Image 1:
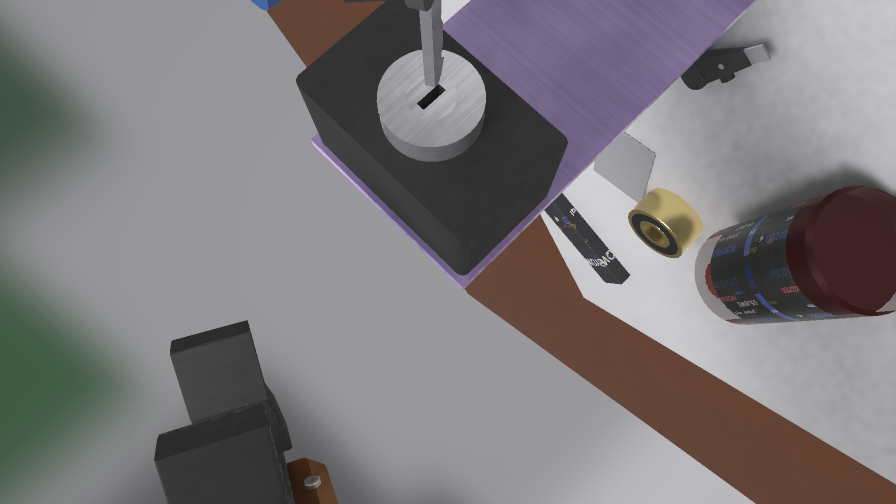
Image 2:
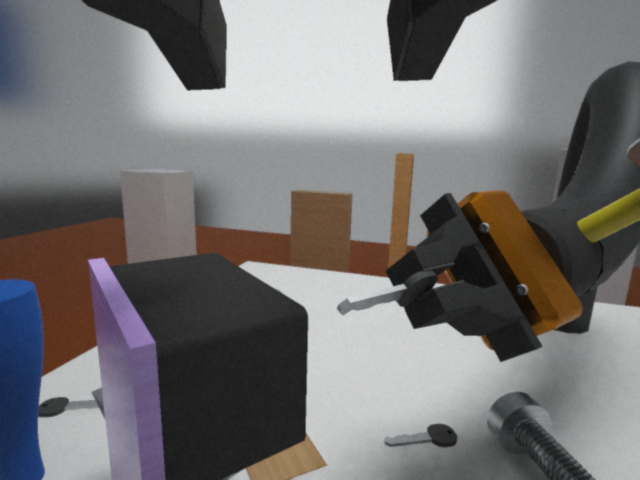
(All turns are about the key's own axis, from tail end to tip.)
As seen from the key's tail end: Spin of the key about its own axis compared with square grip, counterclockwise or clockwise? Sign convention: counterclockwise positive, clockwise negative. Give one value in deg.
-18

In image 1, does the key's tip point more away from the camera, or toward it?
Away

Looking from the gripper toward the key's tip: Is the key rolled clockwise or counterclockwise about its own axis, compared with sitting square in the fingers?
Clockwise

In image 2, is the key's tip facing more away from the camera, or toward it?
Toward
